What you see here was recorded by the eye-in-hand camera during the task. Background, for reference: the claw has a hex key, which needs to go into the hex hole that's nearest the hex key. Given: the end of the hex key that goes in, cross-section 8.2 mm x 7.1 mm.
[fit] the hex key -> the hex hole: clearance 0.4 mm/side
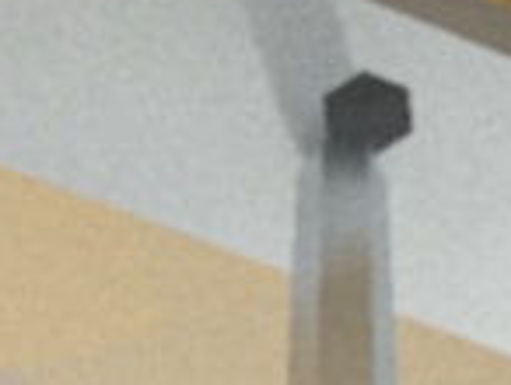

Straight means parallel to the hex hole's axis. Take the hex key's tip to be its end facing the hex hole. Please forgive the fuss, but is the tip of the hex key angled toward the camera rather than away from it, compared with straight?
Yes
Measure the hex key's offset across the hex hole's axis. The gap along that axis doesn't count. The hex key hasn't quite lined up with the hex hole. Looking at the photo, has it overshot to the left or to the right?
It has overshot to the left.
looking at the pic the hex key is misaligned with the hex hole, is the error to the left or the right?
to the left
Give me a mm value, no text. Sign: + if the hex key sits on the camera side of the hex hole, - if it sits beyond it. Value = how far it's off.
-5.2
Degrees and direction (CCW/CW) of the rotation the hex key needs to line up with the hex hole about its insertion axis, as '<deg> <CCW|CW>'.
20 CW
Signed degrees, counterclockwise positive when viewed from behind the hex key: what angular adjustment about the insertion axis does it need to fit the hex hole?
-20
